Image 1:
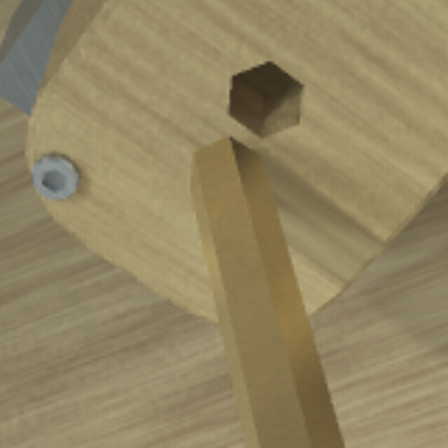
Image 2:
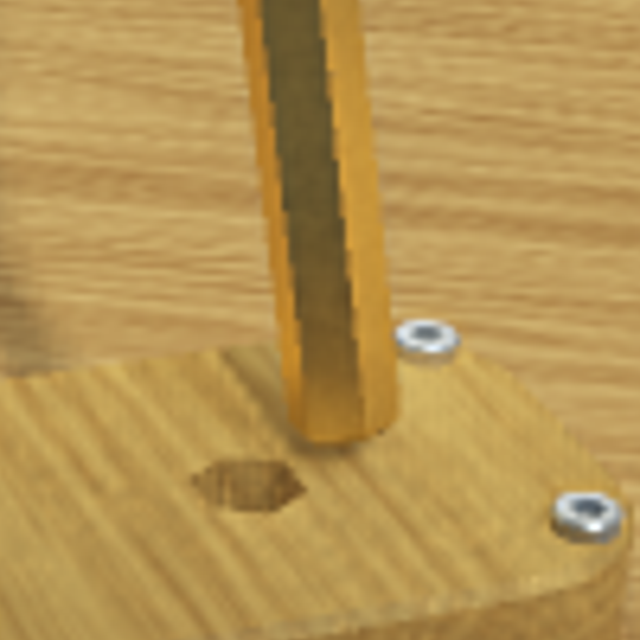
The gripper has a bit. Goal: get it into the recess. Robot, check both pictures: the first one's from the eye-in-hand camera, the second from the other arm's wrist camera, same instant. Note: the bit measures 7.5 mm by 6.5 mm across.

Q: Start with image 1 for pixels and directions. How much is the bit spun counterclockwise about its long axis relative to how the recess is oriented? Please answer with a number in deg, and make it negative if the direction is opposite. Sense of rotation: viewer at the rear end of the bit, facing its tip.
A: 0.0
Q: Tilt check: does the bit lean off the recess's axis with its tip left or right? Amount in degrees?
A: 10.2° left
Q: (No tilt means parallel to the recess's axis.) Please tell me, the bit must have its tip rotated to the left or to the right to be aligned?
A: To the right.
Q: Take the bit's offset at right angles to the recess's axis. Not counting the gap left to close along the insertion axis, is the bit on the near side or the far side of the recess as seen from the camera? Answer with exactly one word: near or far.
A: far
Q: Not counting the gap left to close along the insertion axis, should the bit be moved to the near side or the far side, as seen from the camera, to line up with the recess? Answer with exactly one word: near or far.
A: near
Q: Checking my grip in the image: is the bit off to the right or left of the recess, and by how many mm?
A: Left, 3.1 mm
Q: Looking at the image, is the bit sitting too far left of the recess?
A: Yes
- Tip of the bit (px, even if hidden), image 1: [224, 169]
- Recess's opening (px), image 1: [265, 100]
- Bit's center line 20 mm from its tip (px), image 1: [252, 277]
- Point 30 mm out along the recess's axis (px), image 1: [249, 263]
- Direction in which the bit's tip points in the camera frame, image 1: [-0.17, -0.64, 0.75]
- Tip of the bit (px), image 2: [345, 425]
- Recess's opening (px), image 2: [248, 484]
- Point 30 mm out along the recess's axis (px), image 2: [266, 42]
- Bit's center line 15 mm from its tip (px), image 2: [321, 205]
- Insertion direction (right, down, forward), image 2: [-0.07, 0.80, 0.59]
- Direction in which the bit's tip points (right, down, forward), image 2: [0.09, 0.85, 0.52]
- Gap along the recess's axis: 3.0 mm
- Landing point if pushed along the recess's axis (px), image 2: [343, 466]
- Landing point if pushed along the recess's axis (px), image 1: [226, 155]
